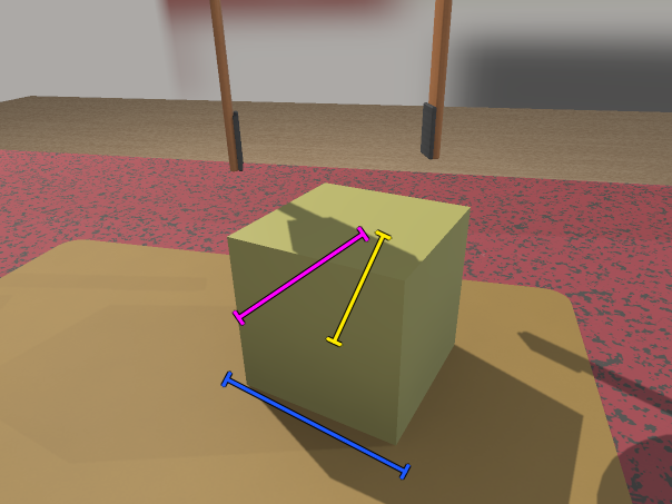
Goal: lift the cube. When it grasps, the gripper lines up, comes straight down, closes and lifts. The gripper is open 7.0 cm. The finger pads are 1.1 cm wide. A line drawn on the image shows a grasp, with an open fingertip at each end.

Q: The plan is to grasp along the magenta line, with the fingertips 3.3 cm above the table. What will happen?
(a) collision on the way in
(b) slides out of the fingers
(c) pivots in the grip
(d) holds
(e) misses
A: d
